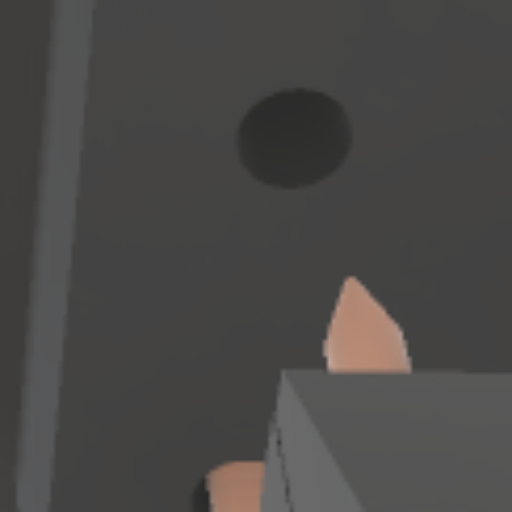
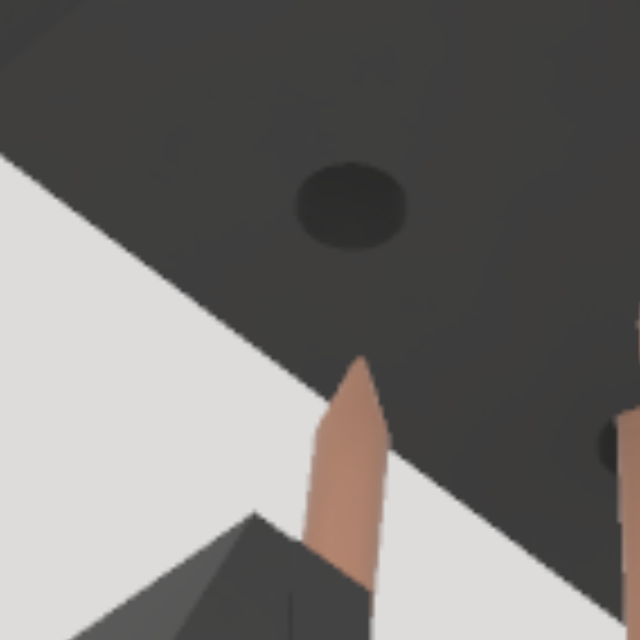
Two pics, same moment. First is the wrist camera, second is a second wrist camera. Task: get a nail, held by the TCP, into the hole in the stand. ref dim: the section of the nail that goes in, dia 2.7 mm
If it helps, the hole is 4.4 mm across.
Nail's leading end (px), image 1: (350, 281)
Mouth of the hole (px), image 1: (294, 139)
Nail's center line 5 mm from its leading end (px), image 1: (367, 361)
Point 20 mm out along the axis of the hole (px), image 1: (371, 468)
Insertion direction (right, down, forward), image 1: [-0.02, -0.59, 0.80]
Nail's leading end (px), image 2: (360, 361)
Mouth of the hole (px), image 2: (351, 207)
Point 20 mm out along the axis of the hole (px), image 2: (335, 584)
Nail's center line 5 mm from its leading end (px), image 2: (350, 457)
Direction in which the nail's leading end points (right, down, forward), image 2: [0.05, -0.69, 0.73]
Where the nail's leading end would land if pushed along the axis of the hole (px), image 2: (366, 195)
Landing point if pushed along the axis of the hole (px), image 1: (315, 139)
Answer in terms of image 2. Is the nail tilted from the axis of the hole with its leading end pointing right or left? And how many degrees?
Right, 3°
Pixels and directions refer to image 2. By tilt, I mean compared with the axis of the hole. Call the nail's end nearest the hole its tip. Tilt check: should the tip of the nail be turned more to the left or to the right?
left
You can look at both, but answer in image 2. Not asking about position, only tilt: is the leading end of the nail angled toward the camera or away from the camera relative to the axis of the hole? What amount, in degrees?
0°
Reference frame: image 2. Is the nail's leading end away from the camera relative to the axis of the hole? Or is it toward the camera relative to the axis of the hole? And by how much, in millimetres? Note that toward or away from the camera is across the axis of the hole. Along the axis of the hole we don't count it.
Toward, 0.6 mm
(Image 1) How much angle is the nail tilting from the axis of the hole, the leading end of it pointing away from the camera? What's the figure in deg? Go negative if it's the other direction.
+3
